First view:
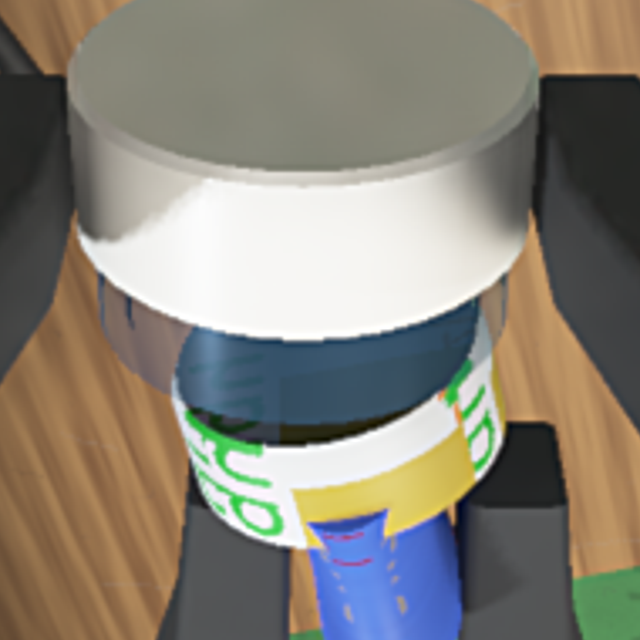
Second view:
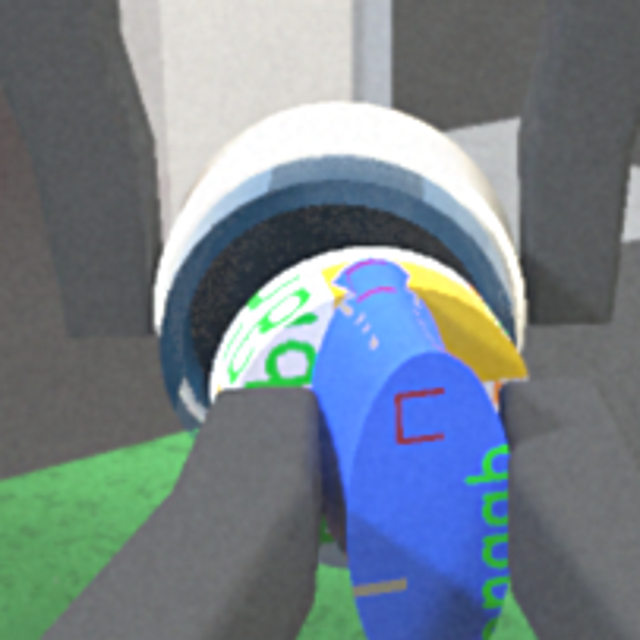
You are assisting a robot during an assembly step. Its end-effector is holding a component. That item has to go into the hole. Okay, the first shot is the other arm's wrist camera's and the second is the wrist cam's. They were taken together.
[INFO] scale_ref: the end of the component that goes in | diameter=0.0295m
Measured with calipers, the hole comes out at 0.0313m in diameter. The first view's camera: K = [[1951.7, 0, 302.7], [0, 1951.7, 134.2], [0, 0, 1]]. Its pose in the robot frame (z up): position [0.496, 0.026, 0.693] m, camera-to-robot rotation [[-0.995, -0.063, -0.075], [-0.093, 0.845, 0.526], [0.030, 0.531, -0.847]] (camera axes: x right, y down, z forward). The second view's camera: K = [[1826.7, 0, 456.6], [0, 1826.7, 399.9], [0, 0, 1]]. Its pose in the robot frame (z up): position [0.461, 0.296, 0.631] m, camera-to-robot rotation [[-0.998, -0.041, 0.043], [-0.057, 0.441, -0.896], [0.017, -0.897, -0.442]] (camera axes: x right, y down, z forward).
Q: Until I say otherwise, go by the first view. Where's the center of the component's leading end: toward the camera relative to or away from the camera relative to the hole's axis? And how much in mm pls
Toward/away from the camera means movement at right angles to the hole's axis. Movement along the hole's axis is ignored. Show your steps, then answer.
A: The first view: leading end at (324, 343), hole at (303, 298)
The second view: leading end at (357, 384), hole at (338, 351)
Let g be the gap along the axis, d the offset away from the first view's camera, and s the offset to the right in the first view
s ≈ 2.0 mm
In the first view it looks 4.0 mm out along the axis: 0.83 g - 0.56 d = 4.0
In the second view it looks 3.1 mm out along the axis: 0.38 g + 0.92 d - 0.1 s = 3.1
Solving: g = 5.7 mm, d = 1.2 mm
Answer: Away, 1.2 mm
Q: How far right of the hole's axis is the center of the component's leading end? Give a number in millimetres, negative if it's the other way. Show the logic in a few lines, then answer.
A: Leading end at (324, 343), hole at (303, 298)
Gap along the axis ≈ 5.7 mm
Pushed straight in, it lands at (325, 290)
Its miss has a component of 22.1 px right
Scale that way ≈ 11.22 px/mm
Offset = 22.1 / 11.22 = 2.0 mm
Answer: +2.0
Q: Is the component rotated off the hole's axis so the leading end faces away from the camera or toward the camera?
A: Toward
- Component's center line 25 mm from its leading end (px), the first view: (380, 542)
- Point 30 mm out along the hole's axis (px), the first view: (303, 556)
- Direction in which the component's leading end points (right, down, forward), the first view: [-0.22, -0.83, -0.51]
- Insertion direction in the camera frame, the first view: [0.00, -0.87, -0.49]
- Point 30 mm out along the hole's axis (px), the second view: (330, 482)
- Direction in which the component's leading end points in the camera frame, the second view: [-0.26, -0.42, 0.87]
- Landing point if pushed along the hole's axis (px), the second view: (358, 362)
